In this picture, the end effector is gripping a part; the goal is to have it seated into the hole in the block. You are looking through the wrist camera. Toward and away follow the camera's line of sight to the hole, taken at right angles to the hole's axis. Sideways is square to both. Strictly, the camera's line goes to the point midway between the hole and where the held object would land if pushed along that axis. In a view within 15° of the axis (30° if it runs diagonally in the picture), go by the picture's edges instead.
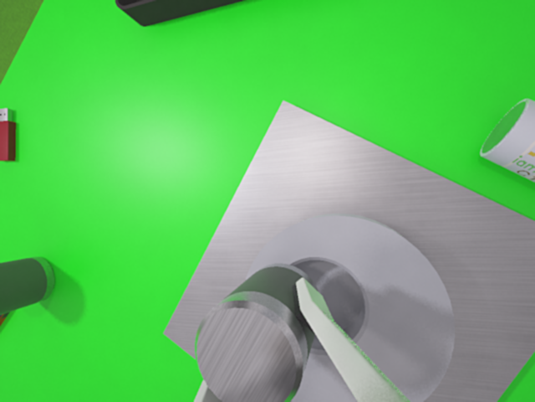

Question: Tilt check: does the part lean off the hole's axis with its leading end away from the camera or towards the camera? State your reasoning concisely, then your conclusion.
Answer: If it were straight, the part would be seen about 23° from end-on
It's seen about 26° from end-on
Its back end leans 26 - 23 = 3° away from the camera, so its leading end points towards the camera
=> towards
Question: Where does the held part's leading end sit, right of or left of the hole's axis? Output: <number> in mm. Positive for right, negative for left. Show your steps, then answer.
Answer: Leading end at [282, 300], hole at [317, 306]
Gap along the axis ≈ 12.7 mm
Pushed straight in, it lands at [287, 293]
Its miss has a component of 32.2 px left
Scale that way ≈ 1.82 px/mm
Offset = 32.2 / 1.82 = 17.7 mm
=> -17.7
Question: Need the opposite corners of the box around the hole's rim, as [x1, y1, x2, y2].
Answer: [274, 260, 365, 351]
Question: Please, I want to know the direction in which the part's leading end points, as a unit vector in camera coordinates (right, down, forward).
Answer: [0.29, -0.05, 0.95]
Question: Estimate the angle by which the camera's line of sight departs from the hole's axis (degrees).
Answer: 21
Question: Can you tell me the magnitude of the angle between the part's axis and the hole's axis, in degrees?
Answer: 2
